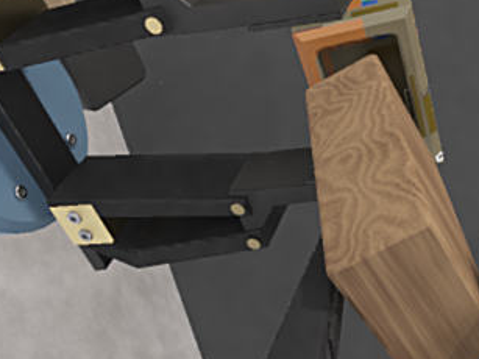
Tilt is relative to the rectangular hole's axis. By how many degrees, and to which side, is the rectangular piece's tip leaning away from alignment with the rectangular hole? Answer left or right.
6 degrees, left
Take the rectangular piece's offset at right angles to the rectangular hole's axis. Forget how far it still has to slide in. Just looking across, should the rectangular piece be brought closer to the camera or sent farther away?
closer
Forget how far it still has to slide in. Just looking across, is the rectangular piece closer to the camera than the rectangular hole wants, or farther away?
farther away
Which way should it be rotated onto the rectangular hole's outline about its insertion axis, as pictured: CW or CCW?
CW
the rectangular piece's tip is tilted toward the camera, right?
no
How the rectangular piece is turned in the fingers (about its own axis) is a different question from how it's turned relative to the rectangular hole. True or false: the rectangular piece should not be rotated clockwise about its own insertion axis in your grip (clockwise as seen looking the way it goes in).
False
